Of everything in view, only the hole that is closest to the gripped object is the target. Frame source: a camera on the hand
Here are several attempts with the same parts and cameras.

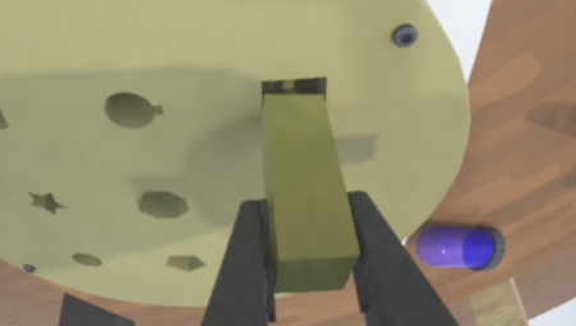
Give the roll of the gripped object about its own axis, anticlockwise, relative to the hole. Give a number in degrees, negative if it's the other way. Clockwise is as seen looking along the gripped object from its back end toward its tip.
-6
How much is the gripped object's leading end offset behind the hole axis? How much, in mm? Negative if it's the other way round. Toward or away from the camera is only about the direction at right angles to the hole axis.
3
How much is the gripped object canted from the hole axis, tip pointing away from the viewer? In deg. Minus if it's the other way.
4
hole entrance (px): (294, 102)

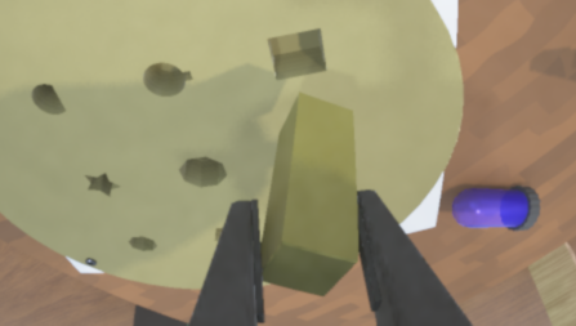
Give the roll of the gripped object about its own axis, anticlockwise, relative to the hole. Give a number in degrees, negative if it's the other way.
-30
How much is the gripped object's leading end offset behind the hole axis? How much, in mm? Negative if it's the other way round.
1
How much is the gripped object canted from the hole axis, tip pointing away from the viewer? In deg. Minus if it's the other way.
6
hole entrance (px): (297, 55)

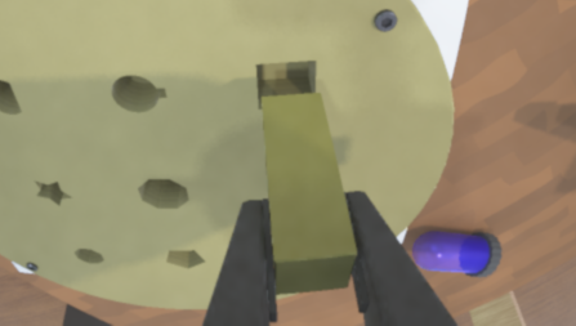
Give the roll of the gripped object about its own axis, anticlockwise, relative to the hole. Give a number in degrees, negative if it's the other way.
0
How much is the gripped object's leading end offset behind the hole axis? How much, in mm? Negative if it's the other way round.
0
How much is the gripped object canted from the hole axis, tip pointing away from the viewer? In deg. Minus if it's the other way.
0
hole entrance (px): (286, 86)
